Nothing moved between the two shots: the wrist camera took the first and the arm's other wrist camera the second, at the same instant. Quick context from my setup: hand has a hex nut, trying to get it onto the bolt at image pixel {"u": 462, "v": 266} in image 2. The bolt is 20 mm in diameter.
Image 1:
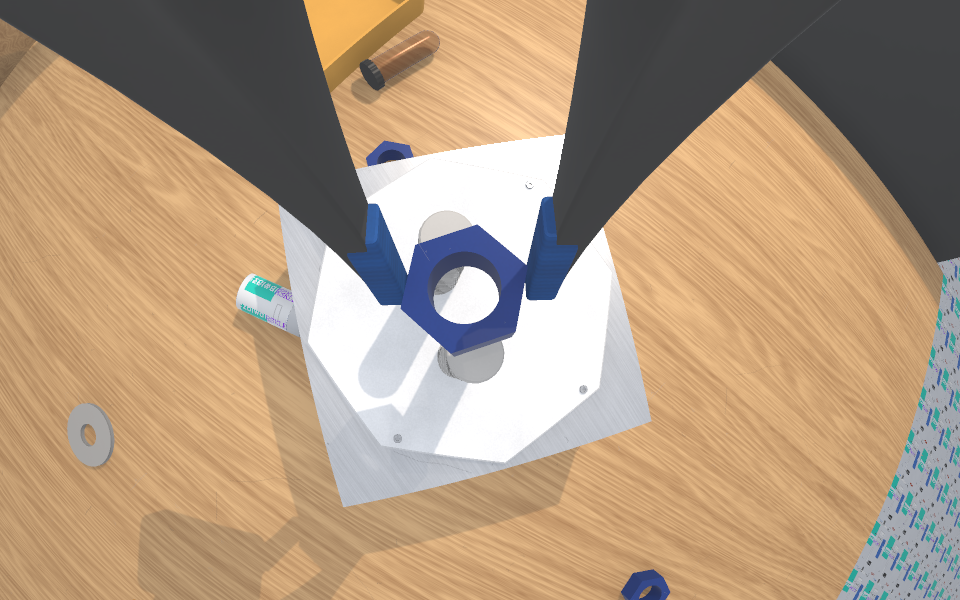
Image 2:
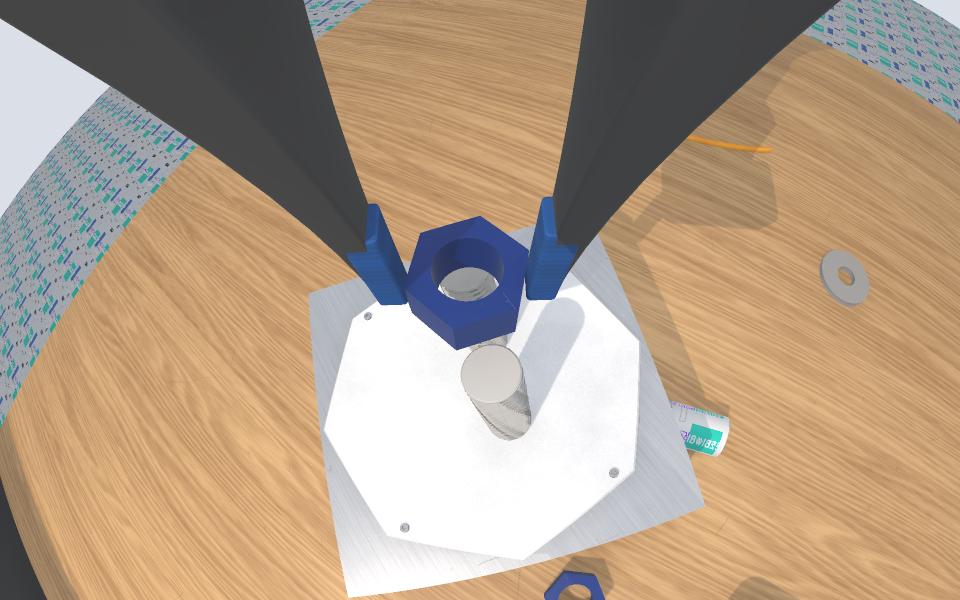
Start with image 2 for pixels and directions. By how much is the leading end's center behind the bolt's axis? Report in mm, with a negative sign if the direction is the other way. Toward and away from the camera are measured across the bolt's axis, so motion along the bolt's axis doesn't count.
-17.3

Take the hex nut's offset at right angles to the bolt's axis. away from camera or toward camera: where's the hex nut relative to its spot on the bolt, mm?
toward camera, 17.3 mm

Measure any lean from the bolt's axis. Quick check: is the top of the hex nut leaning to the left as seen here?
No.

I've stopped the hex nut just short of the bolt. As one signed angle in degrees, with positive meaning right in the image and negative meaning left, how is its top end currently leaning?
7°

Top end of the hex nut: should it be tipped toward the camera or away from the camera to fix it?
away

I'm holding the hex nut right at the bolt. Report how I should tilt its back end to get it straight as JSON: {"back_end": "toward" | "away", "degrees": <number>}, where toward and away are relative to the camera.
{"back_end": "away", "degrees": 4}

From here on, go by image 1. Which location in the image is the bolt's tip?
(475, 353)

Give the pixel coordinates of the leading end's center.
(466, 298)

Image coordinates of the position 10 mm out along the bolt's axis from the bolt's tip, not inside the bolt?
(480, 352)

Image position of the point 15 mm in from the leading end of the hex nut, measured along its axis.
(464, 288)

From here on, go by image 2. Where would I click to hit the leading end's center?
(469, 295)

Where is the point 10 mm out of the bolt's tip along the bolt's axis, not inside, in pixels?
(456, 250)

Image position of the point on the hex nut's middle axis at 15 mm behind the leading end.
(467, 271)

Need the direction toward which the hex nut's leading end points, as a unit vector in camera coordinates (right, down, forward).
[0.02, 0.42, 0.91]

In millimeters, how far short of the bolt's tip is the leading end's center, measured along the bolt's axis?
9.2 mm

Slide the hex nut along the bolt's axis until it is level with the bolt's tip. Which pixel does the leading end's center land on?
(473, 308)

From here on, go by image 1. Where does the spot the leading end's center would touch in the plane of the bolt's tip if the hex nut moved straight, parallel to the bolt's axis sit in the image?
(463, 302)

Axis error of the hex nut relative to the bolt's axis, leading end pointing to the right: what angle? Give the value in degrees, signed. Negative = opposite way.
8

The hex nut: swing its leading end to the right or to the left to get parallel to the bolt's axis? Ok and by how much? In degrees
left, 8°
